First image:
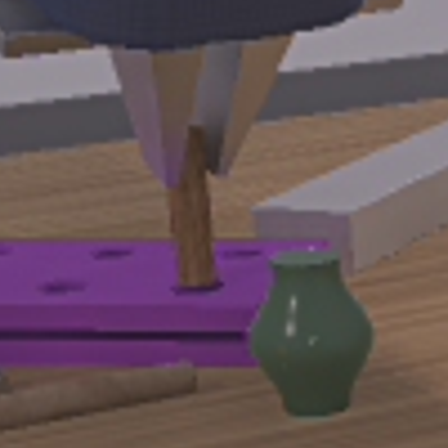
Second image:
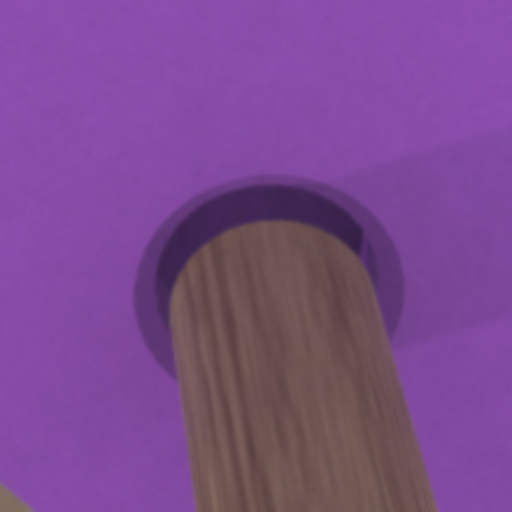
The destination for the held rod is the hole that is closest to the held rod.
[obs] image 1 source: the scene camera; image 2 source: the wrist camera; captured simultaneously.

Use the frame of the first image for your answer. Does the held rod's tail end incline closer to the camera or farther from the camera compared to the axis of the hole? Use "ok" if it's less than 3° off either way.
ok

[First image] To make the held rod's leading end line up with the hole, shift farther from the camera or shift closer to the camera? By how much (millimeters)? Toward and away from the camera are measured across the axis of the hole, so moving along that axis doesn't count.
0.0 mm

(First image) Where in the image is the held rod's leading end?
(197, 280)

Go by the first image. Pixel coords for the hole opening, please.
(197, 286)

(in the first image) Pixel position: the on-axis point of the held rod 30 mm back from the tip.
(185, 168)

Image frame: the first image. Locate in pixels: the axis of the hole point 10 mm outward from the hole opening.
(194, 250)

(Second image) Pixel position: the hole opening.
(268, 295)

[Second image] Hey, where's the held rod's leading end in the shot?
(272, 311)

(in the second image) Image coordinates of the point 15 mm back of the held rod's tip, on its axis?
(306, 471)

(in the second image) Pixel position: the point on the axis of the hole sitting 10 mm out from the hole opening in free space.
(290, 395)

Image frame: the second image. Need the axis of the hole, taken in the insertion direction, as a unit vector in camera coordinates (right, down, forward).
[0.04, -0.35, 0.94]

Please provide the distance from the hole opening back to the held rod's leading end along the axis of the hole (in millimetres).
1.8 mm

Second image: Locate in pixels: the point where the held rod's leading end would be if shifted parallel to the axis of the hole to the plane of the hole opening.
(268, 294)

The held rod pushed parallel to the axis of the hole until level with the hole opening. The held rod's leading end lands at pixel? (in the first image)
(197, 286)
